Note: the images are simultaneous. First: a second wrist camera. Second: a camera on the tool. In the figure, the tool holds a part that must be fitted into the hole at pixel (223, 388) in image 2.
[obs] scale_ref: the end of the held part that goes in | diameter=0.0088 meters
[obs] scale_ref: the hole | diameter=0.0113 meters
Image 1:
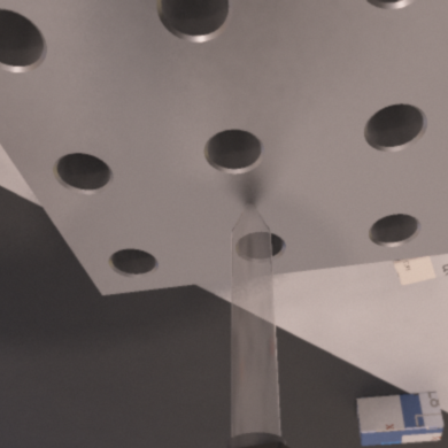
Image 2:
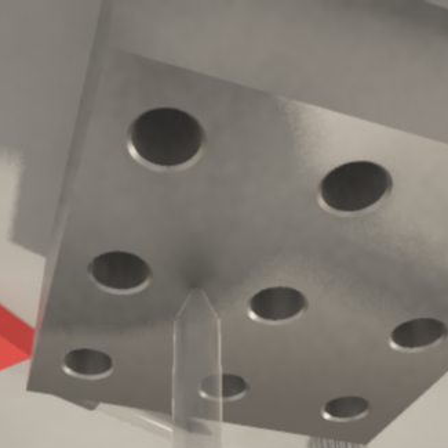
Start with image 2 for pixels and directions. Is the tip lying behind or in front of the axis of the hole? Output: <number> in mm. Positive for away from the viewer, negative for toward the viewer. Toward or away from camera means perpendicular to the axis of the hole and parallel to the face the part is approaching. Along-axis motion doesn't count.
-36.6
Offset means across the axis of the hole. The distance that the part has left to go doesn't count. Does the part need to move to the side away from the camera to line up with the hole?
Yes
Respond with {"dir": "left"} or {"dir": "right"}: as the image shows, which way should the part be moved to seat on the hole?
{"dir": "right"}
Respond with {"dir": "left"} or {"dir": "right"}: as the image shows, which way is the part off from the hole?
{"dir": "left"}
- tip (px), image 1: (250,206)
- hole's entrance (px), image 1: (395,128)
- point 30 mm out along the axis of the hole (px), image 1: (421,246)
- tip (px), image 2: (197,291)
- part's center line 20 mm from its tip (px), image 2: (197,375)
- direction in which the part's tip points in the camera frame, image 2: [0.00, -0.84, 0.55]
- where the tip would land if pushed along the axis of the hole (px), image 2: (197,290)
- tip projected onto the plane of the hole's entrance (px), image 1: (250,206)
